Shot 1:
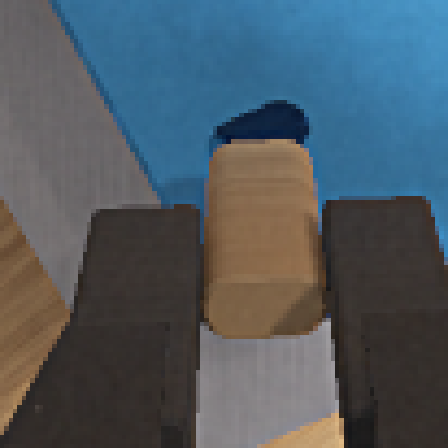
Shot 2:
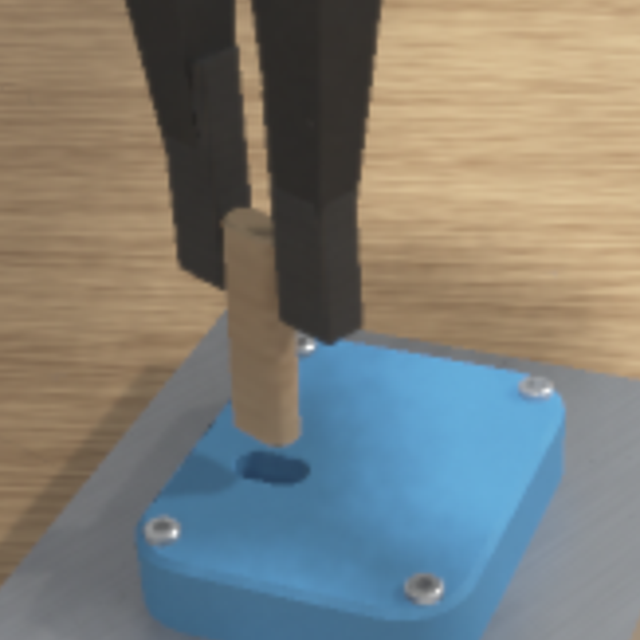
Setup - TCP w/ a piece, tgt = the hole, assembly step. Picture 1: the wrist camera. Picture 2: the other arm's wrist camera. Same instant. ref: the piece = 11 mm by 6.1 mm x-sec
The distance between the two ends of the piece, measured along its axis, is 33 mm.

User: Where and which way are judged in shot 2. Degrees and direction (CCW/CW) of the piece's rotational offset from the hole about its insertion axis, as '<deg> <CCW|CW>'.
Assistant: 24 CW
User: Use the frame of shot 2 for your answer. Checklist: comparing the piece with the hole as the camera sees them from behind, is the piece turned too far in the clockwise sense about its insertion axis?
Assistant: Yes
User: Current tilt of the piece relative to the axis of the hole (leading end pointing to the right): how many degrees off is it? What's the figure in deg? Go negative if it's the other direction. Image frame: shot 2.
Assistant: -2
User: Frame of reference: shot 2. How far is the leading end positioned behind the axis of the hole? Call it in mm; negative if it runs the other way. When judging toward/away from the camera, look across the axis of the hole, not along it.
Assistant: -0.2
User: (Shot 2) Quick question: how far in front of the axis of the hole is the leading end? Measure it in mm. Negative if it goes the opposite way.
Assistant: 0.2
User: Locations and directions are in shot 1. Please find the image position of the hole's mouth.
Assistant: (258, 138)
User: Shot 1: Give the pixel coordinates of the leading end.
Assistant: (260, 165)
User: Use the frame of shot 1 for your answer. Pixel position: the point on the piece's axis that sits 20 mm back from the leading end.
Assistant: (262, 244)
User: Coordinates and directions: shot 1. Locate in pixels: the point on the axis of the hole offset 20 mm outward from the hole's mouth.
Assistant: (261, 220)
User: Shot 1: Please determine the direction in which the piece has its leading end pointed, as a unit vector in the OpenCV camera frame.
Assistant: [-0.08, -0.27, 0.96]
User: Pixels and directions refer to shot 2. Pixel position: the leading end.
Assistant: (266, 430)
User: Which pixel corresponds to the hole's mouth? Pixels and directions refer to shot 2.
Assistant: (270, 467)
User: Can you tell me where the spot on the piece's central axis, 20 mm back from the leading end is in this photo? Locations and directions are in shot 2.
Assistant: (261, 308)
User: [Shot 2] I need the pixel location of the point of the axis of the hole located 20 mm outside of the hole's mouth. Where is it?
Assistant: (260, 351)
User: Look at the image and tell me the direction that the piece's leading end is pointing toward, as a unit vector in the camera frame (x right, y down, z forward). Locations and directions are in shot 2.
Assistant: [0.01, 0.85, 0.53]
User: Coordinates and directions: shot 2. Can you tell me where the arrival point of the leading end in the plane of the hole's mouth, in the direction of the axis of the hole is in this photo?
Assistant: (270, 468)
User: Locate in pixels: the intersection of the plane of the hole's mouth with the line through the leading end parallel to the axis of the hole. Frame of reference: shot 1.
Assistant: (259, 140)
